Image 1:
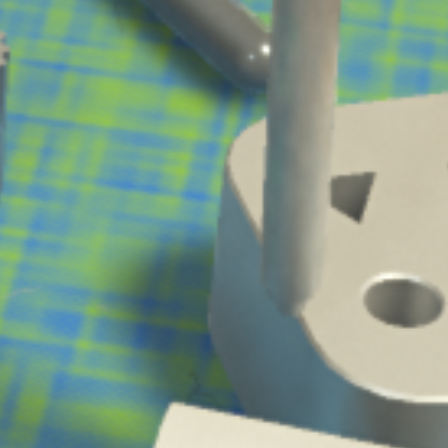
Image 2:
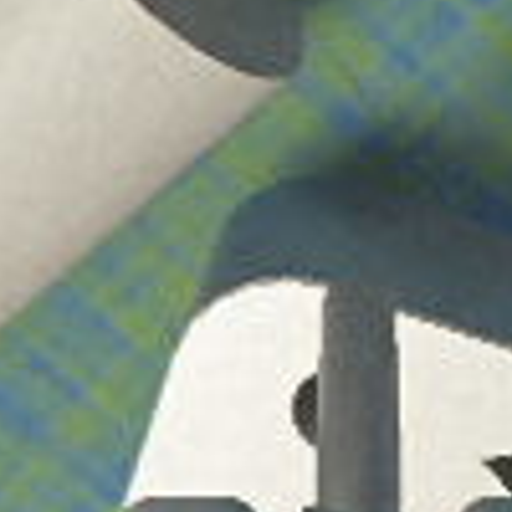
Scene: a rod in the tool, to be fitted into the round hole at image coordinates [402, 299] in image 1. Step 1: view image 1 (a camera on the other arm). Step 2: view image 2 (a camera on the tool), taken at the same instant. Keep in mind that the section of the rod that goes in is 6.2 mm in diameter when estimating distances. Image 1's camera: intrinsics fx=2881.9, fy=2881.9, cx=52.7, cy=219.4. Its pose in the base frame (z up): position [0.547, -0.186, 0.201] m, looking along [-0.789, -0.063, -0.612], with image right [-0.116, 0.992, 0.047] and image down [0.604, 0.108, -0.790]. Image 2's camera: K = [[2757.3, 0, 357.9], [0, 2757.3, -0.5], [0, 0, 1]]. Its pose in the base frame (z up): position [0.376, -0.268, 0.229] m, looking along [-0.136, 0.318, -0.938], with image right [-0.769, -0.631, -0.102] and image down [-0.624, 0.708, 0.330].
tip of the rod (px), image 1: [290, 310]
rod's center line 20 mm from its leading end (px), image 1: [299, 132]
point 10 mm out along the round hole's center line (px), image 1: [415, 219]
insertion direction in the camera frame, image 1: [-0.05, 0.79, 0.61]
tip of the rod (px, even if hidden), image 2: [358, 288]
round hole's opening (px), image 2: [339, 412]
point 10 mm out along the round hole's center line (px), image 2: [326, 470]
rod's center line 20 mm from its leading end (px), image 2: [358, 405]
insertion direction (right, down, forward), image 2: [0.10, -0.33, 0.94]
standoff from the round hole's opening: 2.5 mm
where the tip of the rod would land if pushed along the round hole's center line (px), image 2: [361, 275]
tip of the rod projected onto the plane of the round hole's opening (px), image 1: [287, 330]
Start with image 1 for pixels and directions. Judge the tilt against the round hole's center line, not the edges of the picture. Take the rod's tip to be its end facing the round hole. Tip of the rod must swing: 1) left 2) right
1
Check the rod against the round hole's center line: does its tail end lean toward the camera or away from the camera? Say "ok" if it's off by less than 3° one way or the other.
away
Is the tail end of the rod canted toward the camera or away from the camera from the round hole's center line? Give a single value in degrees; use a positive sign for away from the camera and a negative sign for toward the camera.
4.7
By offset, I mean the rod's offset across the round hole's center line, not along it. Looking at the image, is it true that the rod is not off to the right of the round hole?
Yes
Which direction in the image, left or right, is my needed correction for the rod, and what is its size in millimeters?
Right, 10.7 mm
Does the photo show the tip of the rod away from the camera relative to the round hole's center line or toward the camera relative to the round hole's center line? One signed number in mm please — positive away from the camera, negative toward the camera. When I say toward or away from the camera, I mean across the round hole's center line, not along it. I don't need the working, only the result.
-7.2
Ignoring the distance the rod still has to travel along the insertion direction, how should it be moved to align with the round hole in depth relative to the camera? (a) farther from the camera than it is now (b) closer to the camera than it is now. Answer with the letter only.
a
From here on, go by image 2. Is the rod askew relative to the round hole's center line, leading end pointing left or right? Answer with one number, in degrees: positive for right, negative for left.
-5.9
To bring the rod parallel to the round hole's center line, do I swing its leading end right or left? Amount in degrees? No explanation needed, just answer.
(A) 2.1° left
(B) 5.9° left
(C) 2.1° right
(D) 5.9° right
D
